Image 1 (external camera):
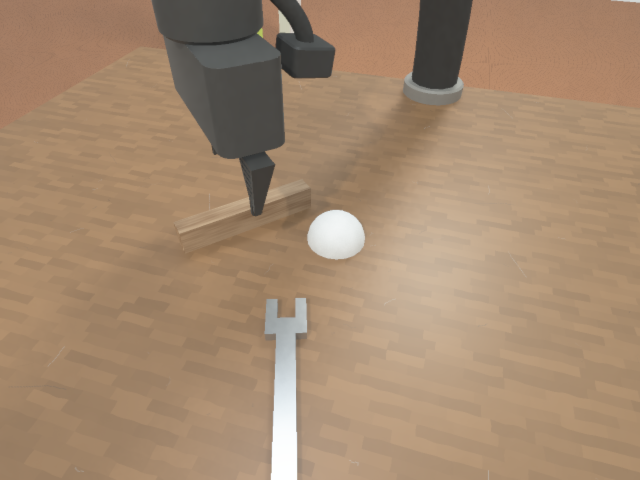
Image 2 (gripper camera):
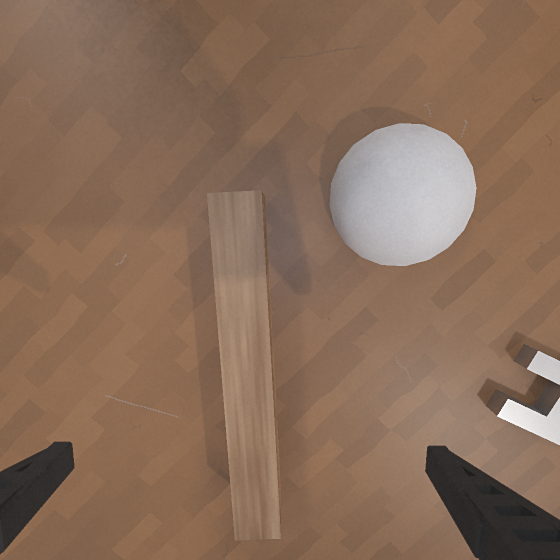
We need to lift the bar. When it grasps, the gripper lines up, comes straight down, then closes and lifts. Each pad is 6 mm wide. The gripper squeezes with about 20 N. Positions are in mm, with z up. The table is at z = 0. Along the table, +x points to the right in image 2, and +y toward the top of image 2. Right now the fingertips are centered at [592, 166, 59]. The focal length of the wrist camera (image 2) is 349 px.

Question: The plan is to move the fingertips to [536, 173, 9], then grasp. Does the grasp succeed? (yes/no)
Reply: no
